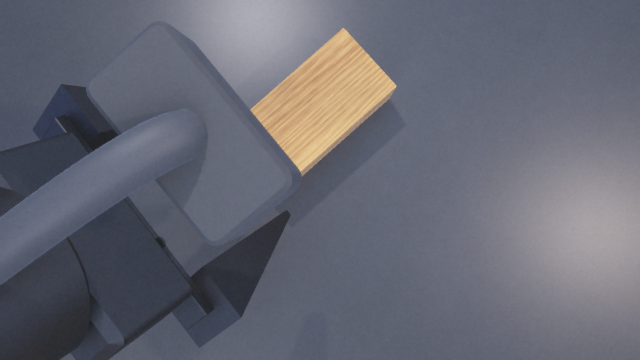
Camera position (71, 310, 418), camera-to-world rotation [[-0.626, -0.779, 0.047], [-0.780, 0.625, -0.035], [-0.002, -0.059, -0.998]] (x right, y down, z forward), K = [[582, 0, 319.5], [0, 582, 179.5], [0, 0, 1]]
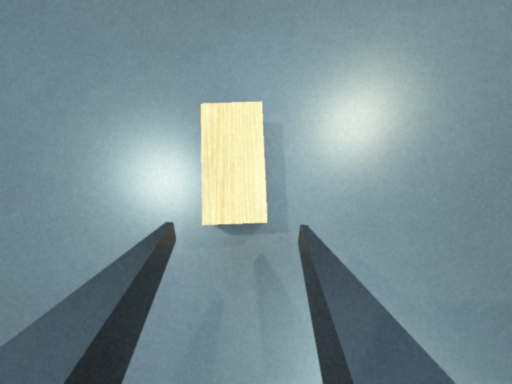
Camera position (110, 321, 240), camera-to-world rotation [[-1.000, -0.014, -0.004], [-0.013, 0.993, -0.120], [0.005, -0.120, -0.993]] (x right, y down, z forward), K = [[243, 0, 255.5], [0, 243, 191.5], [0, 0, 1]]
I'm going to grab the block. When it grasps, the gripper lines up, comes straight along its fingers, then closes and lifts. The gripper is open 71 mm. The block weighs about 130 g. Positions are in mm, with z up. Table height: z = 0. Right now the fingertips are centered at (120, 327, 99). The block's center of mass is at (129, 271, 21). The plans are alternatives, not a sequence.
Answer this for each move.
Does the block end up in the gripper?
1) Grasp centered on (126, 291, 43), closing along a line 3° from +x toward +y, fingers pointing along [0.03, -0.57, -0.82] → Yes.
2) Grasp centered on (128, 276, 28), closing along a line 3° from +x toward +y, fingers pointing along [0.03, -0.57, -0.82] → Yes.
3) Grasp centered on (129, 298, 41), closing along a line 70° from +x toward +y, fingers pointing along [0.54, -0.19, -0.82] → No.
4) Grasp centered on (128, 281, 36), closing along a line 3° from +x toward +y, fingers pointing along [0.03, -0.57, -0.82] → Yes.
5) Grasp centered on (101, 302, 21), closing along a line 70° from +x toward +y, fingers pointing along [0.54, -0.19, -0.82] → No.
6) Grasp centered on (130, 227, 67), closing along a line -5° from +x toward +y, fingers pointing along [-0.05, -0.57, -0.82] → No.
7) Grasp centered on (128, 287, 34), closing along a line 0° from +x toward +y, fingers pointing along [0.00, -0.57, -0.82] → Yes.
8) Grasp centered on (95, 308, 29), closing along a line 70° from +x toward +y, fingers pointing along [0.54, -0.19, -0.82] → No.
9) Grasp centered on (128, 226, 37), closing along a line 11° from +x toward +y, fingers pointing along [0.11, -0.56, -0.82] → Yes.
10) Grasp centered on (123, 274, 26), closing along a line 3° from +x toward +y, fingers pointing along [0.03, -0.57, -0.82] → Yes.
